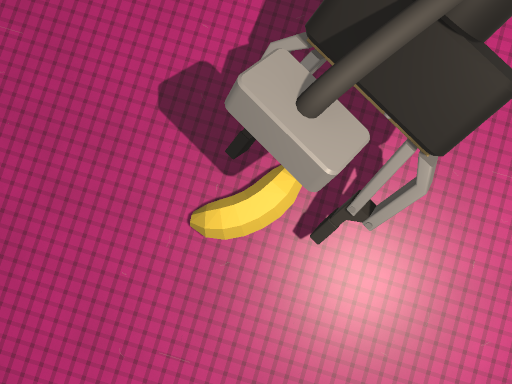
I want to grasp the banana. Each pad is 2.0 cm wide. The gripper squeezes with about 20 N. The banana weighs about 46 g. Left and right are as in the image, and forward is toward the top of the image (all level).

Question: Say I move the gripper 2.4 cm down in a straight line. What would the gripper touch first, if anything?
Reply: The table
